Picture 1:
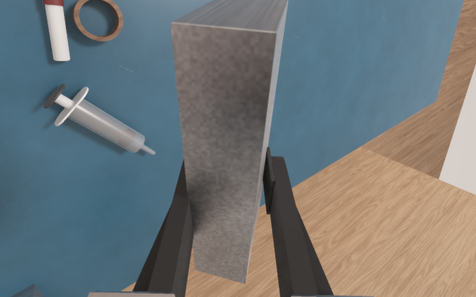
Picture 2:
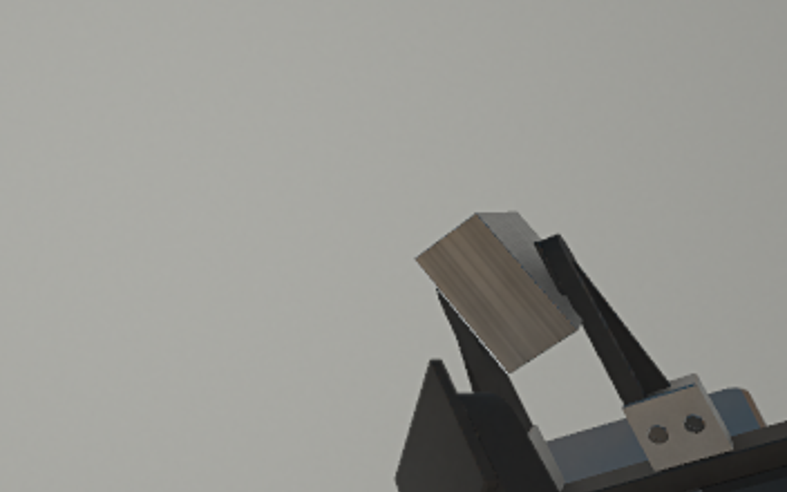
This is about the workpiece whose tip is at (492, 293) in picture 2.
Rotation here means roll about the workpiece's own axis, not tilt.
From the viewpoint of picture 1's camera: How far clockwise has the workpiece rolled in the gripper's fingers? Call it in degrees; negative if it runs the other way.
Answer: 12.8
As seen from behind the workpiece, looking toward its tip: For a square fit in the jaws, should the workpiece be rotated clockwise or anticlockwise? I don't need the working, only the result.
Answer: anticlockwise
